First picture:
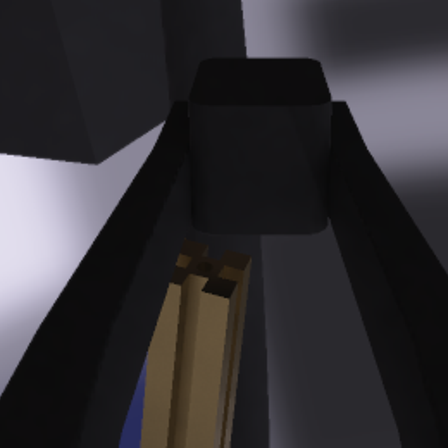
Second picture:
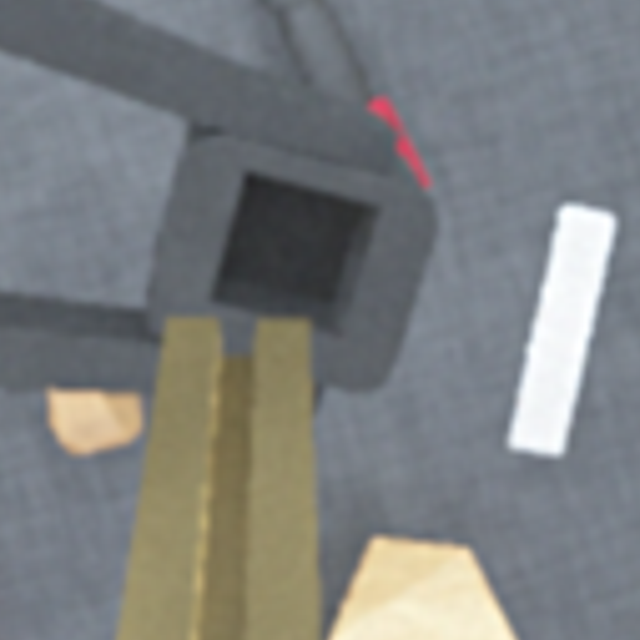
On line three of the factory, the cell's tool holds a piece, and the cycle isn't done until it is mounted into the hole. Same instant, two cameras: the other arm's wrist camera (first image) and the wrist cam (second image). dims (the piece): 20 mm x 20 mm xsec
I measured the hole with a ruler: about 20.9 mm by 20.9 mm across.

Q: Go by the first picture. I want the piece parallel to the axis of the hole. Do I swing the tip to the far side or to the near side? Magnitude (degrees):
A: 0°

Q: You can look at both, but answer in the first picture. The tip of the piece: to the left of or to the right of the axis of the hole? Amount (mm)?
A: 16.8 mm left

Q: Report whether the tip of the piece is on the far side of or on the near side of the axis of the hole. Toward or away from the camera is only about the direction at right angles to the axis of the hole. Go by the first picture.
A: near side

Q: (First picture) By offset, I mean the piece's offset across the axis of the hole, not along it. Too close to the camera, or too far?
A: Too close.

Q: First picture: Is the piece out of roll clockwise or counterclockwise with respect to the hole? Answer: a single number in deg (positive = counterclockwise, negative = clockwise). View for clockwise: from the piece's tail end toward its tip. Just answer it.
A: 15

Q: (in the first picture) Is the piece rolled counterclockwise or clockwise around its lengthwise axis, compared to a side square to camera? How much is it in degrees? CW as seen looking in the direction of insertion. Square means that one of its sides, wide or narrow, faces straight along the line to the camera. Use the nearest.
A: 17° counterclockwise

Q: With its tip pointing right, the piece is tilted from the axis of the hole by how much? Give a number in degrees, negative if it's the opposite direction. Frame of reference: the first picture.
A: 6
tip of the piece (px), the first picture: x=204, y=266
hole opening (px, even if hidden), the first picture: x=268, y=196
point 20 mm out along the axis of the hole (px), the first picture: x=267, y=264
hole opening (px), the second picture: x=294, y=254
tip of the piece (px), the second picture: x=237, y=384
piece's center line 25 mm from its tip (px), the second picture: x=233, y=458
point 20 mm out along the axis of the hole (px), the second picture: x=299, y=286
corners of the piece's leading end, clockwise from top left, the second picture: x=166, y=318, x=308, y=319, x=306, y=448, x=168, y=446
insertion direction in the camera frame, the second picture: [0.03, -0.30, 0.95]
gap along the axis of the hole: 17.9 mm
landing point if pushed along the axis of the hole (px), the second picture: x=236, y=349
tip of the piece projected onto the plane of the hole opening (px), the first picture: x=203, y=204
